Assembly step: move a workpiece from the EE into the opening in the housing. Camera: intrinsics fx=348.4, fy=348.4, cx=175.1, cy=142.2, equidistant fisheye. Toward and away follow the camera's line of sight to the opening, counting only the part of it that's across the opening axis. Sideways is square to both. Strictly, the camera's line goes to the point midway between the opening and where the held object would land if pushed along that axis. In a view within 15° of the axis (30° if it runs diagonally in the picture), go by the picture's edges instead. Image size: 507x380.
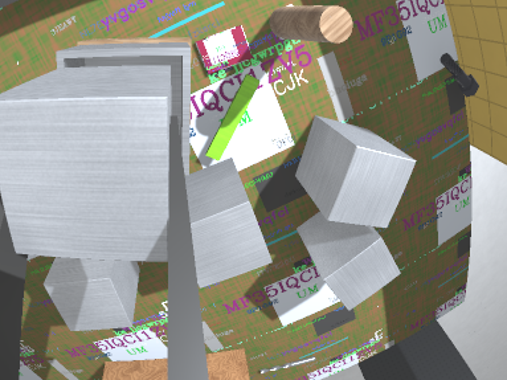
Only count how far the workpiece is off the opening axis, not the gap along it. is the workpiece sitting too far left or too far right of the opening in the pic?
too far left

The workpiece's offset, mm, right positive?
-1.6 mm
